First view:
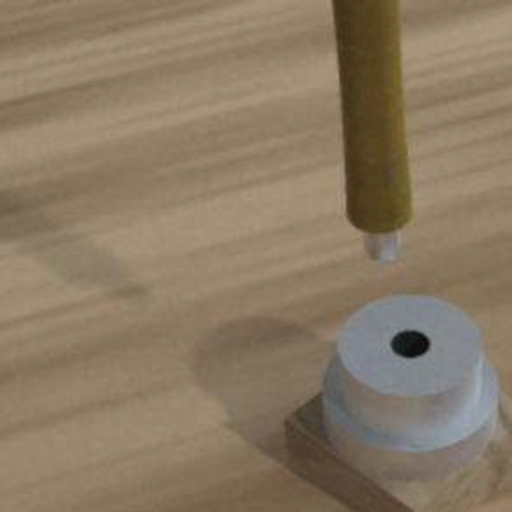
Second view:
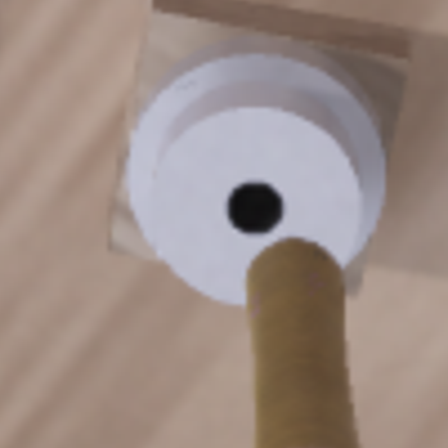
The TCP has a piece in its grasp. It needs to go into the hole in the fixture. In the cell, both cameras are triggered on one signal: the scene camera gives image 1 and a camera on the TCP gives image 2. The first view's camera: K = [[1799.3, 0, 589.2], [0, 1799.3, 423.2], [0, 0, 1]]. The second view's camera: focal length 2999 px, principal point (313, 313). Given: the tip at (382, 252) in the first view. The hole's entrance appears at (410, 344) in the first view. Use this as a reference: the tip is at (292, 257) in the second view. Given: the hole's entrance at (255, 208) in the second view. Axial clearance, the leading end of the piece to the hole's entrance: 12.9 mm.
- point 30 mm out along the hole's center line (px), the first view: (411, 128)
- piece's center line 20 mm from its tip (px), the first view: (372, 100)
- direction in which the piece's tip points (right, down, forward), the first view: [-0.04, 0.67, 0.74]
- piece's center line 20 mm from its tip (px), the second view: (300, 360)
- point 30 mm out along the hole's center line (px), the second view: (246, 364)
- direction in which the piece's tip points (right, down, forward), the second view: [-0.03, -0.35, 0.94]
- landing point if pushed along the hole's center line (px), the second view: (293, 195)
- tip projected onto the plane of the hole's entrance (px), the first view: (383, 339)
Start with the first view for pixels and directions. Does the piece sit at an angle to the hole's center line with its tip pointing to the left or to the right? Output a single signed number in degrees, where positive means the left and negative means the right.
-2
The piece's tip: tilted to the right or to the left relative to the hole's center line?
right
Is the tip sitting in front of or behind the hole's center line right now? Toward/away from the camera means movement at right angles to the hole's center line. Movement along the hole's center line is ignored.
behind
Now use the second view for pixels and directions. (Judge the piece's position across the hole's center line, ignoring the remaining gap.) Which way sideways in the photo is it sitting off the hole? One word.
right
